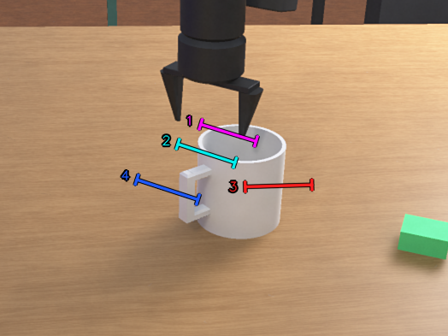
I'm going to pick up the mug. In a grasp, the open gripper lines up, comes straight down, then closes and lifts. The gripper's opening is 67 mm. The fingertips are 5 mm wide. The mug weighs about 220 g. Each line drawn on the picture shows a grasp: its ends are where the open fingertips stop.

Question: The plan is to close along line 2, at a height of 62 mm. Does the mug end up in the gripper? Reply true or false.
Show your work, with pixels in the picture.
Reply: Open fingertips: (177, 144) and (234, 162)
Way in: clear.
The fingers overlap it by 20 mm from their tips.
Width at the pads: 3 mm
Once gripped, the pads press on it head-on.
Weight: about 220 g
Center of mass: (235, 188), 37 mm horizontally from the middle of where it's gripped
The pads can hold that.
Answer: true
